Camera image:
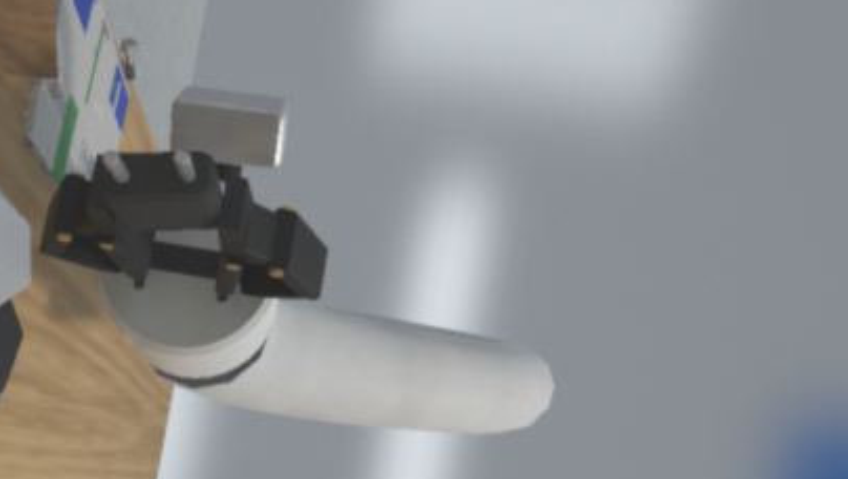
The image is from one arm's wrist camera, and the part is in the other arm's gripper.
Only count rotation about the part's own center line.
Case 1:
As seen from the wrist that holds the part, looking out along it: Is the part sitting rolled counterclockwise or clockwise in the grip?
Clockwise
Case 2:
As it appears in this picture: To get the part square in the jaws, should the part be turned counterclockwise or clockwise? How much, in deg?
Clockwise, 10°
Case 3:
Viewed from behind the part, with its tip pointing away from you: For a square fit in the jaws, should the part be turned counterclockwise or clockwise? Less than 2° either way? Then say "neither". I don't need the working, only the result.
Counterclockwise
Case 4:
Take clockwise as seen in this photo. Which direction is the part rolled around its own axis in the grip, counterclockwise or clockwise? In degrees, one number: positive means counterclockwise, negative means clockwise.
10
